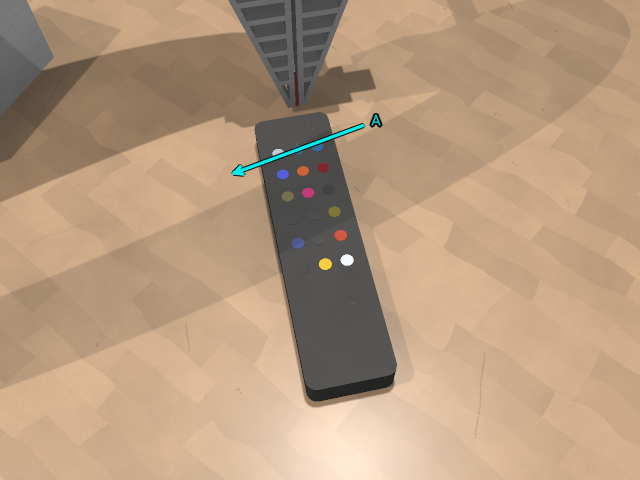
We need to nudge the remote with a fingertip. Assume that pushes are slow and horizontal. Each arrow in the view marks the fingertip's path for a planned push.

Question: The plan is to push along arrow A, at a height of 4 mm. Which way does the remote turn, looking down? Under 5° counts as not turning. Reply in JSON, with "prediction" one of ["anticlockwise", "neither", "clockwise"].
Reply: {"prediction": "anticlockwise"}
